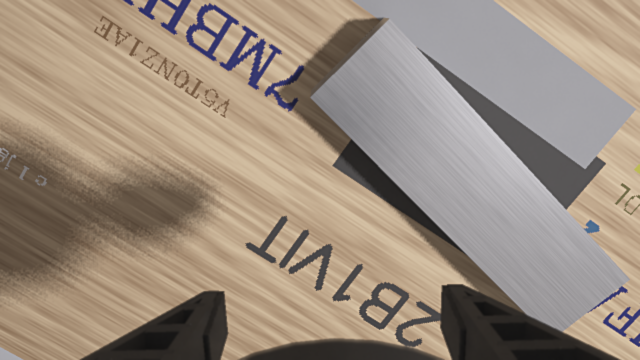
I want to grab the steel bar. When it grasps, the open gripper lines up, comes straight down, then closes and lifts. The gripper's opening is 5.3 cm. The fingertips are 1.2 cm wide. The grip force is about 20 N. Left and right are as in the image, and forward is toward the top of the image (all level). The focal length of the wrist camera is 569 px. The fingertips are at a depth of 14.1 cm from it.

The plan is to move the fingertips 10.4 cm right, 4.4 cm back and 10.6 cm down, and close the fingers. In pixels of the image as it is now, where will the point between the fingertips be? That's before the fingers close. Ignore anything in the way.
[561, 277]

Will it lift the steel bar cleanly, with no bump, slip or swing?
No.

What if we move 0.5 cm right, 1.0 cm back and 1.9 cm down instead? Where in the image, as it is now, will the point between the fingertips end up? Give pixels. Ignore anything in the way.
[350, 307]

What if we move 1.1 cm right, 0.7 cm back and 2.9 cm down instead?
[369, 280]

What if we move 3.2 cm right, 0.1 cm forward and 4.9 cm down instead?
[427, 230]

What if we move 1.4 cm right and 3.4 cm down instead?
[378, 253]

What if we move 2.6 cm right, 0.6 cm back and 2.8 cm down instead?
[420, 280]

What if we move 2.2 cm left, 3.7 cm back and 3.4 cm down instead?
[263, 355]

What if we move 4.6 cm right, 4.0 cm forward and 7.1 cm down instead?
[463, 103]

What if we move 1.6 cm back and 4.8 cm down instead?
[330, 280]
